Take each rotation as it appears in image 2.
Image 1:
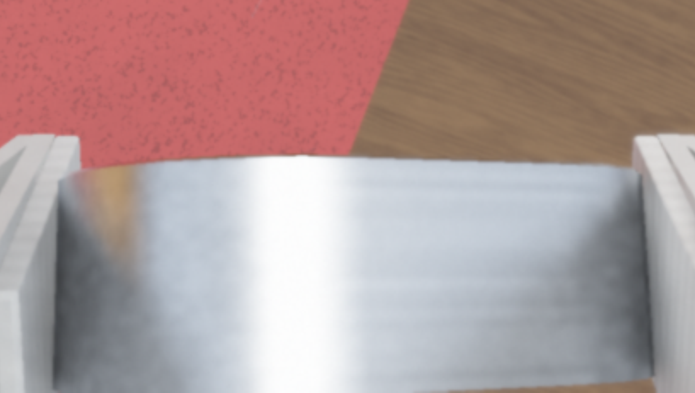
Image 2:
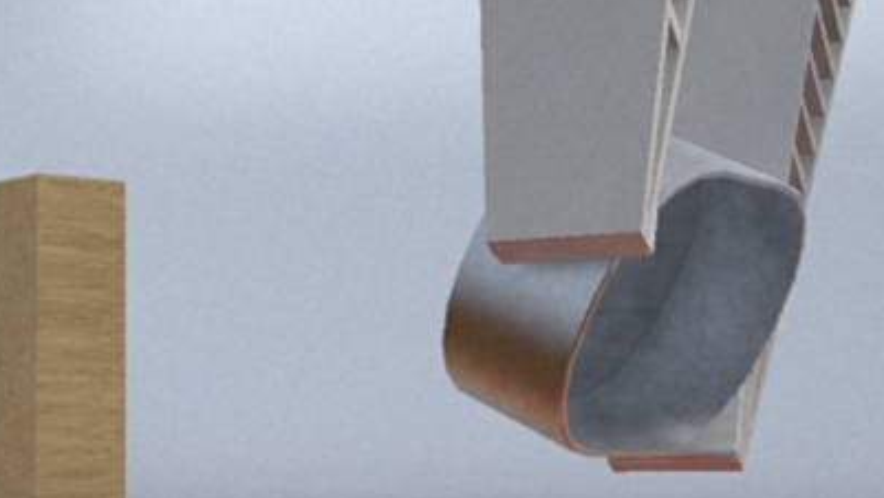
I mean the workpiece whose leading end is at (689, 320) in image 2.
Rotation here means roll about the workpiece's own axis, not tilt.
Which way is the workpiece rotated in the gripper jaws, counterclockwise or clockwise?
Counterclockwise
